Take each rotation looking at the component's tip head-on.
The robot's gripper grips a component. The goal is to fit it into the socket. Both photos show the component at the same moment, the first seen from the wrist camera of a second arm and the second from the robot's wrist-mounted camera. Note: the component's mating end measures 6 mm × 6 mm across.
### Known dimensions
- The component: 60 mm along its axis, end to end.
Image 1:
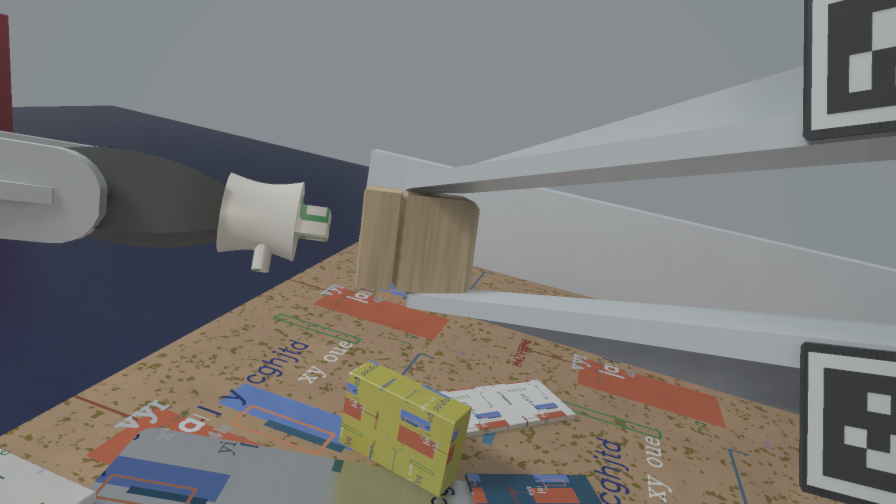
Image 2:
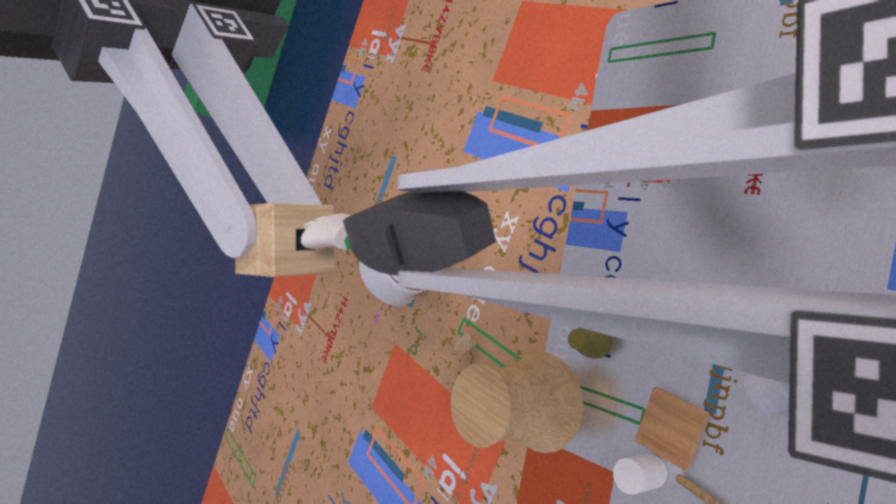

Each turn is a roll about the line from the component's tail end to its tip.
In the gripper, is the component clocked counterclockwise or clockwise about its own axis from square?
Clockwise
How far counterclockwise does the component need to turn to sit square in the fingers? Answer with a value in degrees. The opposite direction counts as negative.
20.4
